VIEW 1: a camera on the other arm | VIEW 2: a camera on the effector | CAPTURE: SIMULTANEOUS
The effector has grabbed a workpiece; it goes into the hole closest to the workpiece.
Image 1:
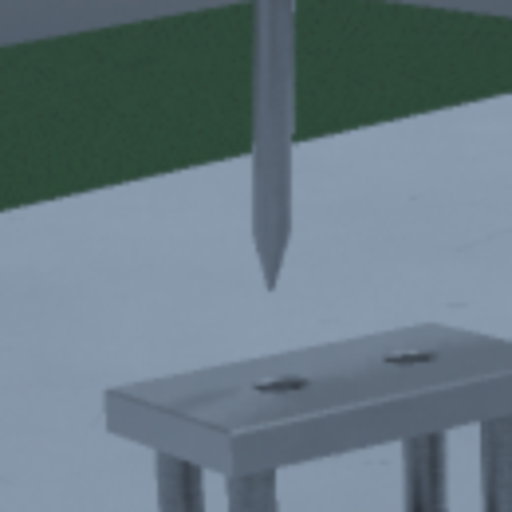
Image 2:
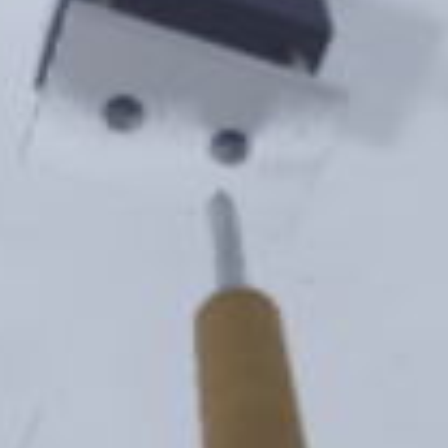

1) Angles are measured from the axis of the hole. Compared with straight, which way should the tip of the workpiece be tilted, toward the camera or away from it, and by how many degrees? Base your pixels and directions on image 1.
Toward the camera, 4°
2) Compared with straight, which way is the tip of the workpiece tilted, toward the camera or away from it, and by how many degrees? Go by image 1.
Away from the camera, 4°
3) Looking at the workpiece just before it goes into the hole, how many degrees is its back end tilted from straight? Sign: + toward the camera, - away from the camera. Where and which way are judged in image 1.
+4°
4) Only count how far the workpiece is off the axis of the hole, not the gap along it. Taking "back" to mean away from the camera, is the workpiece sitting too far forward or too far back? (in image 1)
too far back
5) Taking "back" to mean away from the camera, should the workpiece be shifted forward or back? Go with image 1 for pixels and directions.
forward
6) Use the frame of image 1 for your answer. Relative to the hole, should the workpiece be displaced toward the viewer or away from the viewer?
Toward the viewer
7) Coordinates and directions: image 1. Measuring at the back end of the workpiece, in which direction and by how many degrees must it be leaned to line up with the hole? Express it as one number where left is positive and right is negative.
+3°
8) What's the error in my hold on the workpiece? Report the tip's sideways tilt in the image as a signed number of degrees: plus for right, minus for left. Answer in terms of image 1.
-3°
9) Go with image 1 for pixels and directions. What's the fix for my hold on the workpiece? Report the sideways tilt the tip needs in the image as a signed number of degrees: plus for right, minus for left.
3°
